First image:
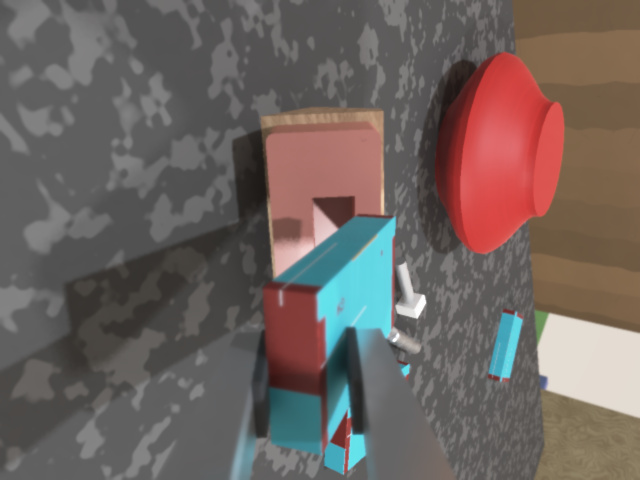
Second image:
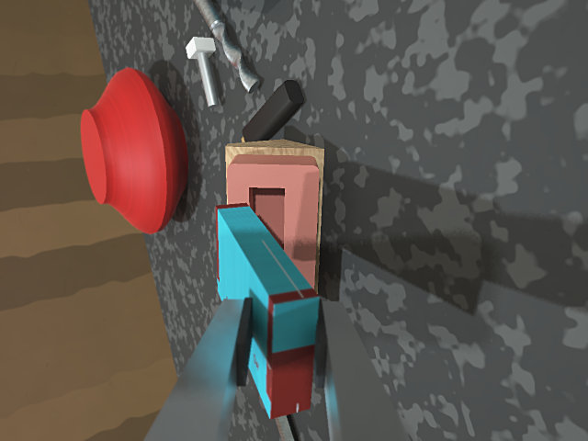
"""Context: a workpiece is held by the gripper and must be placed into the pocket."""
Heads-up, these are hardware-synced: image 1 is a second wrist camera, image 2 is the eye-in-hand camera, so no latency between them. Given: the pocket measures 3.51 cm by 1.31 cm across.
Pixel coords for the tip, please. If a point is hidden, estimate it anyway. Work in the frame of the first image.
[376, 270]
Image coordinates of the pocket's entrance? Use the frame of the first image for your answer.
[335, 251]
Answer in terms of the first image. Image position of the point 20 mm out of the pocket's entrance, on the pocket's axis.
[337, 276]
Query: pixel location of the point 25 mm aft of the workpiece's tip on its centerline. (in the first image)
[350, 302]
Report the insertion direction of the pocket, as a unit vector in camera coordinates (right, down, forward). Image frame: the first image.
[-0.01, -0.33, 0.94]
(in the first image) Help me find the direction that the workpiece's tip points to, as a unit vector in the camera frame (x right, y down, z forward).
[0.34, -0.26, 0.90]
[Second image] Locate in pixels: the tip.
[231, 247]
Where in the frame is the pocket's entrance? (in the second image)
[266, 232]
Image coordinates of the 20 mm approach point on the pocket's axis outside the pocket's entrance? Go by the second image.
[263, 253]
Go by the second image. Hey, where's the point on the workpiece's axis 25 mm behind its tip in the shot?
[251, 283]
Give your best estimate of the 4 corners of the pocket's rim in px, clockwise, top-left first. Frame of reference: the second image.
[249, 187], [284, 188], [283, 274], [249, 273]
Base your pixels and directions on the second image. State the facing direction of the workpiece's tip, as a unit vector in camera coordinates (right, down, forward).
[-0.35, -0.38, 0.85]
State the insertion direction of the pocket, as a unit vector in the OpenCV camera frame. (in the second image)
[-0.01, -0.33, 0.94]
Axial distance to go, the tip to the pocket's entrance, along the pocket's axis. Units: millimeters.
16.3 mm
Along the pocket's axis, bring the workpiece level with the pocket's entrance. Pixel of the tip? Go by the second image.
[236, 231]
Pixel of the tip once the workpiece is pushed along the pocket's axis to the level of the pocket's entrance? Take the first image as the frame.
[371, 250]
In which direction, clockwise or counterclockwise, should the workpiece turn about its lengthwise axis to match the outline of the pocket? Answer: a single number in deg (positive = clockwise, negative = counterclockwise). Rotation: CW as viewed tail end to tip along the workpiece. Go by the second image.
-1
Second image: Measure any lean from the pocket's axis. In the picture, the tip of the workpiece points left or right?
left
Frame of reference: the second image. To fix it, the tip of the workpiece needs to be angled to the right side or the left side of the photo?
It needs to be angled to the right side.
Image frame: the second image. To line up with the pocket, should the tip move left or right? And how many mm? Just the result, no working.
11.1 mm right
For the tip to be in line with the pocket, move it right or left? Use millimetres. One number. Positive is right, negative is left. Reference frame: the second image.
11.1
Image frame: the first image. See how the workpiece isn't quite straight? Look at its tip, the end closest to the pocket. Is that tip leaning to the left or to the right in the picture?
Right
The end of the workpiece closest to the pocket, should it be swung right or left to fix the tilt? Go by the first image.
It should be swung left.
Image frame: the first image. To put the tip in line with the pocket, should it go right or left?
left
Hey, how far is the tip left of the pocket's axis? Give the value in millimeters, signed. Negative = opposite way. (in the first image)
-11.2
